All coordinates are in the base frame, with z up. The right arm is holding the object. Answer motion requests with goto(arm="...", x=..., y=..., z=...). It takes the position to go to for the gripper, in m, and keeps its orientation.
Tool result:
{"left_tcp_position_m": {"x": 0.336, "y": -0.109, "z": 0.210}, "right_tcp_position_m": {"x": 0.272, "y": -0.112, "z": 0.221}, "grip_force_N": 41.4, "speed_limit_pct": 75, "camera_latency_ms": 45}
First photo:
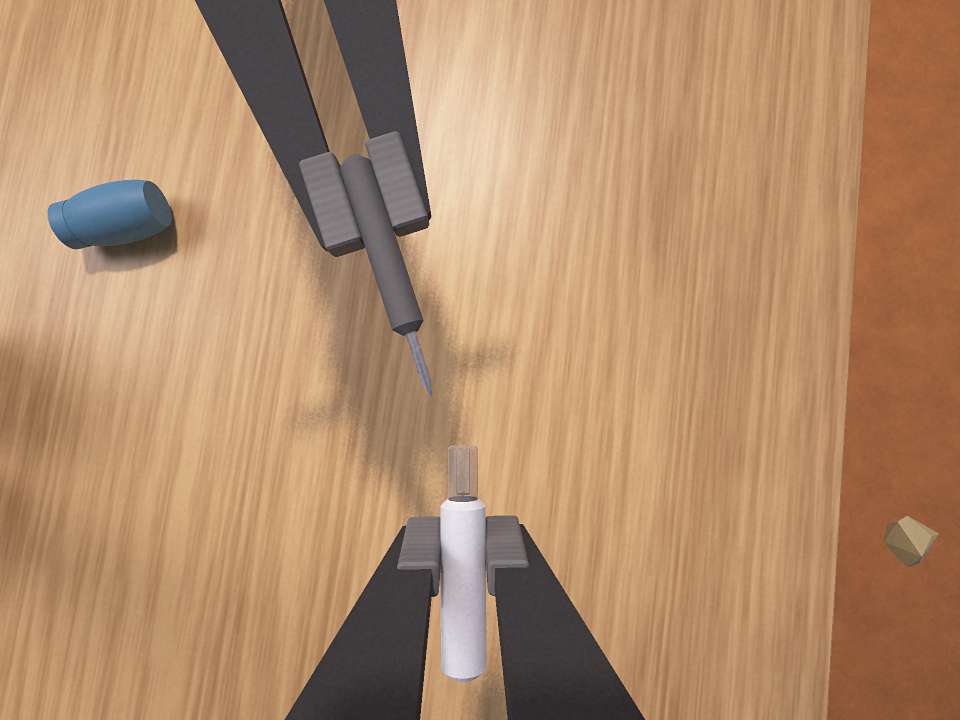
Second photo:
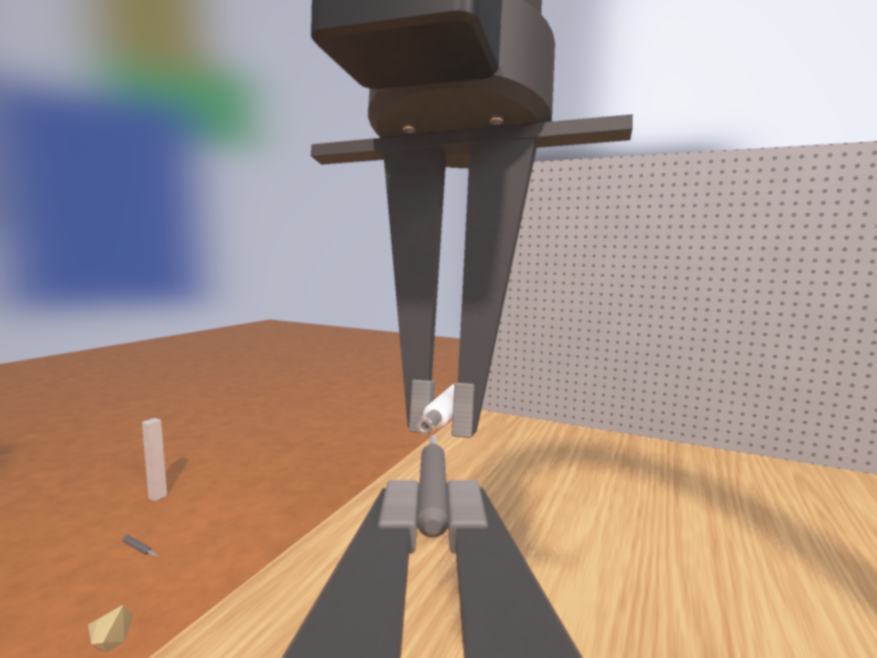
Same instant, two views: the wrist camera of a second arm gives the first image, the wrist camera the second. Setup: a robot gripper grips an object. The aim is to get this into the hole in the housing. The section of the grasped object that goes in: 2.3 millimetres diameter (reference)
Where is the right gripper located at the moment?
{"x": 0.272, "y": -0.112, "z": 0.221}
